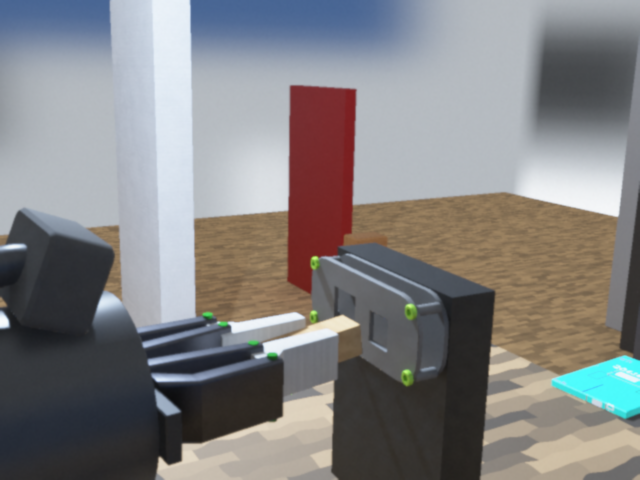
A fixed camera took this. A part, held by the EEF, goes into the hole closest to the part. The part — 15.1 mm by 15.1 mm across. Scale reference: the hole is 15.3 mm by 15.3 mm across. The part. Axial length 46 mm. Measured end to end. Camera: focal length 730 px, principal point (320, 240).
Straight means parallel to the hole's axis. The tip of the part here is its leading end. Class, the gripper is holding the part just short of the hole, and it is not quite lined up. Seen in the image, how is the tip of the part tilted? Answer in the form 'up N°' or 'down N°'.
up 8°
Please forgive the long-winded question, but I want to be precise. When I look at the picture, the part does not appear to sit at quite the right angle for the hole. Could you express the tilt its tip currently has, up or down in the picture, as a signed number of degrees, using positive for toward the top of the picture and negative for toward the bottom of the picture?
+8°
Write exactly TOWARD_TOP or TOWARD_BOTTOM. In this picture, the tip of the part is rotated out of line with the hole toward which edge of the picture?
TOWARD_TOP
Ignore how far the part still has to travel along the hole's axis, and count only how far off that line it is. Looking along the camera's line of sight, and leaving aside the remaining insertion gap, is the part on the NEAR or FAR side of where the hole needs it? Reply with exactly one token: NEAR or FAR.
FAR
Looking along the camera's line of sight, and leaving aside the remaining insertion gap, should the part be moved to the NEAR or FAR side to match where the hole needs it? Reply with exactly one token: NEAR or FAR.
NEAR
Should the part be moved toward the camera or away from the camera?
toward the camera
